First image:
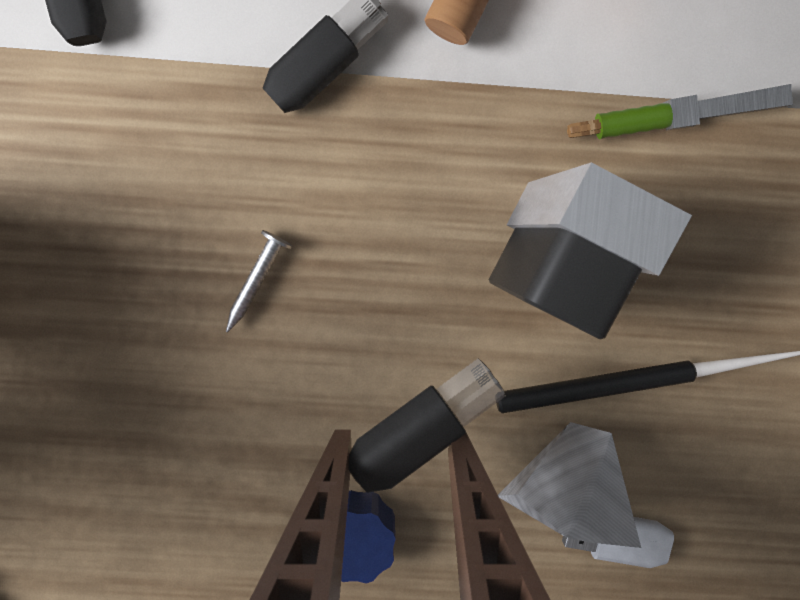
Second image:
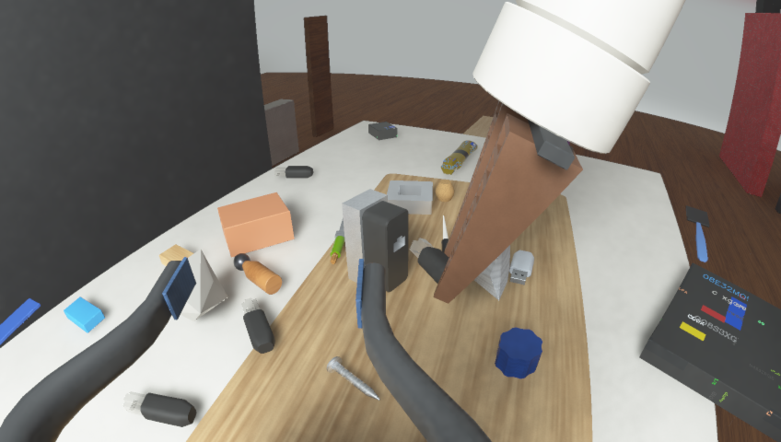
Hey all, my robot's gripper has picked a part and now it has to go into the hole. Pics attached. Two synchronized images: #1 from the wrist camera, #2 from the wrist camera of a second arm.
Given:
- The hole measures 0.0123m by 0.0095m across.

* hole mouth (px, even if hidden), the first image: (546, 312)
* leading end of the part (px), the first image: (492, 376)
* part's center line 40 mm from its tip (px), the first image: (377, 461)
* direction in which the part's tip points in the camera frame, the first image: [0.81, -0.58, 0.05]
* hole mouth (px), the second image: (399, 244)
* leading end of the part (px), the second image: (418, 246)
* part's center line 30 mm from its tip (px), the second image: (441, 268)
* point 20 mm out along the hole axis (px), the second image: (422, 254)
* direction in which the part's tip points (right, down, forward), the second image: [-0.37, -0.37, 0.85]
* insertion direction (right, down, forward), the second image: [-0.77, -0.31, 0.56]
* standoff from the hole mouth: 22.9 mm
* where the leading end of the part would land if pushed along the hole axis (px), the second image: (391, 234)
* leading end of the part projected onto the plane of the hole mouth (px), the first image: (530, 304)
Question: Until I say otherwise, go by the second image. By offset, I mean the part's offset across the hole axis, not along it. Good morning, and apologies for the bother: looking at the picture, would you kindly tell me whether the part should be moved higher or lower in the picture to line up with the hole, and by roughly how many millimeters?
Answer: Lower, by 3.9 mm
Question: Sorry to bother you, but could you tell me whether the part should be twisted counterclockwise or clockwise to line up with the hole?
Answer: Counterclockwise
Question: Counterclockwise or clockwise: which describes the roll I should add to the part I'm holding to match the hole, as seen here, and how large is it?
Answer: Counterclockwise, 27.7°.
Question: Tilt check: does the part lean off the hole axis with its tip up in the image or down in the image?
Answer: up
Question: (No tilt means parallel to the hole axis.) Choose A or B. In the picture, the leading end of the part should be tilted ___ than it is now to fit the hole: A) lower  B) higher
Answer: A
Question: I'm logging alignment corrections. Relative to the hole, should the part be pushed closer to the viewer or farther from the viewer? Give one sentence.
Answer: It should be pushed farther from the viewer.
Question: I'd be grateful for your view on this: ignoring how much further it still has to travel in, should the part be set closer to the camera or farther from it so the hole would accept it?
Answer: farther
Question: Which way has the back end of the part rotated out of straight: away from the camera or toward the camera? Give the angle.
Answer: Toward the camera, 26.0°
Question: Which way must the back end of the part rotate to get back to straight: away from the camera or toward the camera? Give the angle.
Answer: Away from the camera, 26.0°
